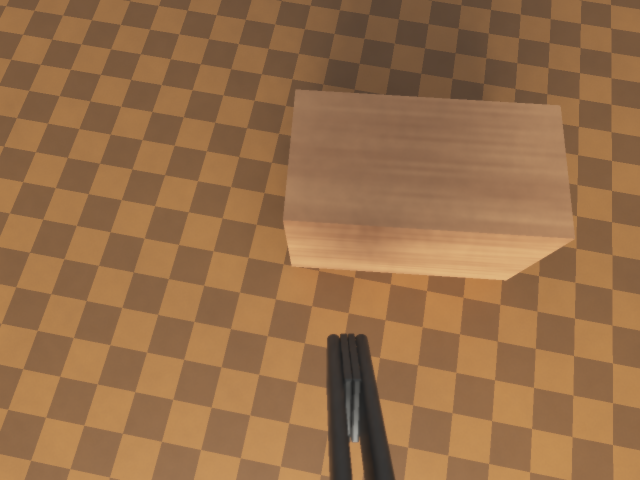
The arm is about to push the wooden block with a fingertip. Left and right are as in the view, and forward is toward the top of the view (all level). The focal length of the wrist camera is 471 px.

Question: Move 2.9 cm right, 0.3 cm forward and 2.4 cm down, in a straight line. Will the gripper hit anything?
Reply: No

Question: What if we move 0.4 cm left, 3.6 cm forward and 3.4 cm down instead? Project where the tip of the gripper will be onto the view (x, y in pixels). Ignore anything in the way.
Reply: [330, 279]

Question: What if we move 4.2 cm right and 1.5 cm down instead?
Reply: [460, 364]

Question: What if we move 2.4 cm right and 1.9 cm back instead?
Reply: [423, 421]
